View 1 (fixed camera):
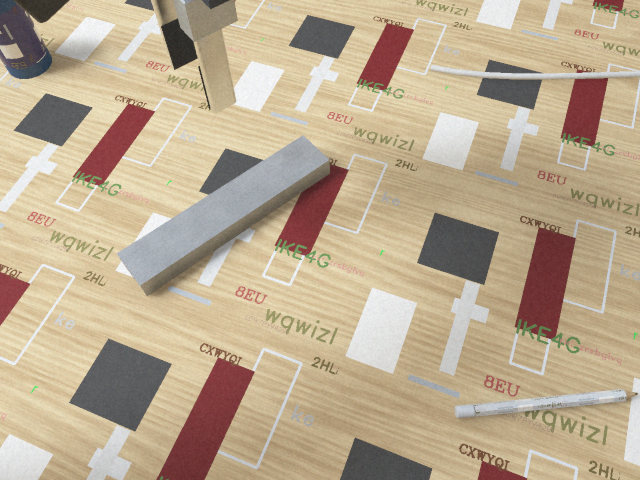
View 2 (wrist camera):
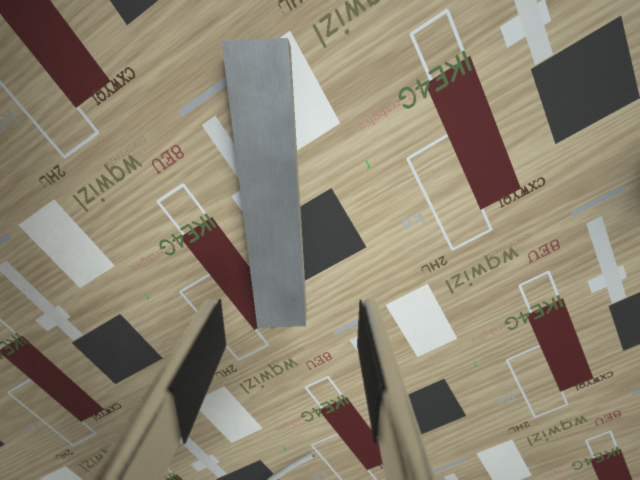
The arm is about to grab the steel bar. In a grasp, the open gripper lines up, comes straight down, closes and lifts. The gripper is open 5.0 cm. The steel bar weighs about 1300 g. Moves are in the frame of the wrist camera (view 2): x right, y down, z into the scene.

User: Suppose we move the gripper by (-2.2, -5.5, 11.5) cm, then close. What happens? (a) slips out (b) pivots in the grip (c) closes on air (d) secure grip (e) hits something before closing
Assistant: d

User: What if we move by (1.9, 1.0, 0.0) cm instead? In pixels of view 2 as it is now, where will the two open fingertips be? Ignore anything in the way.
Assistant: (274, 348) and (408, 348)

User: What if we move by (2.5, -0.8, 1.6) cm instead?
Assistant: (293, 294) and (411, 294)

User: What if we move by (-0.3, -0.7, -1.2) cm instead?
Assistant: (205, 311) and (354, 311)

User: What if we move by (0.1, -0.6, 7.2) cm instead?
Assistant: (262, 281) and (345, 281)

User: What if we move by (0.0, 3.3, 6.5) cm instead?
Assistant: (258, 350) and (344, 350)

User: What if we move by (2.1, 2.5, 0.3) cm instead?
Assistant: (281, 385) and (412, 385)

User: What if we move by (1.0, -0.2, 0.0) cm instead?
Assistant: (250, 317) and (384, 318)
